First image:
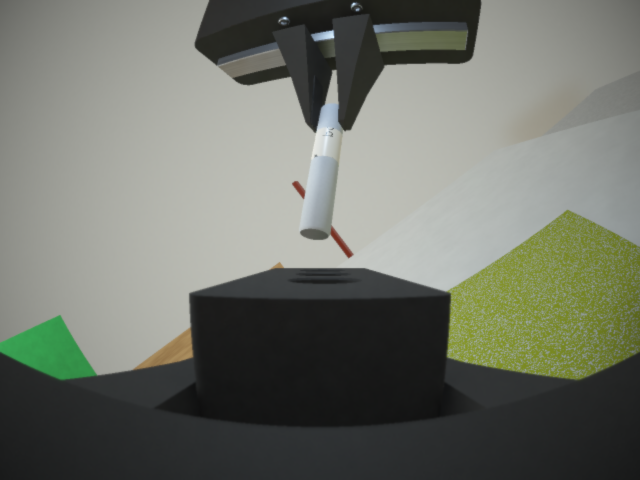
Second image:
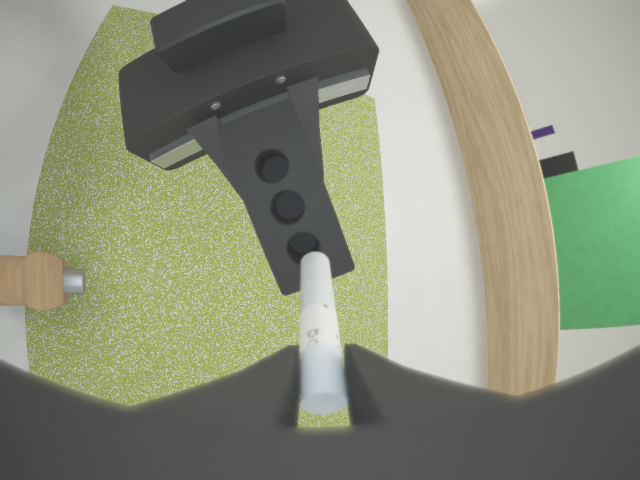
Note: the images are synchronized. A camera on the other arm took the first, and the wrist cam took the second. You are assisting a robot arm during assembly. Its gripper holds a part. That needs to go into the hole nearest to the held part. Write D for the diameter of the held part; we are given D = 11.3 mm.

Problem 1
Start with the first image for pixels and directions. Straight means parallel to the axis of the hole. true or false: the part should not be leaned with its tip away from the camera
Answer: false
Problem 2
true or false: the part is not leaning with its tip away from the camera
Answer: true
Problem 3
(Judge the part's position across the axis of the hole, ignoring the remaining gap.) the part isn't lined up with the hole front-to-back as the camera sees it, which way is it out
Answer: back, away from the camera
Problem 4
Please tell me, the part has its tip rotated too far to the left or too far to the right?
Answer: Too far to the left.
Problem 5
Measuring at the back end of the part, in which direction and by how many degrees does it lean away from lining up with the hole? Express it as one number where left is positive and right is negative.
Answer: -8°
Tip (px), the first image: x=314, y=234
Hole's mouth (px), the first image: x=322, y=270
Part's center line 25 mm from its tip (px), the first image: x=323, y=176
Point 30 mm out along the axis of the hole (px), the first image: x=322, y=182
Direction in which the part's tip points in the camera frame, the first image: [-0.13, 0.92, -0.36]
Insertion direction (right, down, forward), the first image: [0.00, 1.00, -0.05]
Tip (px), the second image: x=314, y=262
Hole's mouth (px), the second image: x=303, y=248
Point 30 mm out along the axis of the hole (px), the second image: x=304, y=266
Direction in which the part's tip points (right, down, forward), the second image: [-0.05, -0.49, 0.87]
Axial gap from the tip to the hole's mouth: 12.4 mm
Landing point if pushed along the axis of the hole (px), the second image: x=313, y=256
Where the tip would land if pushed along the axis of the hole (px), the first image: x=314, y=269
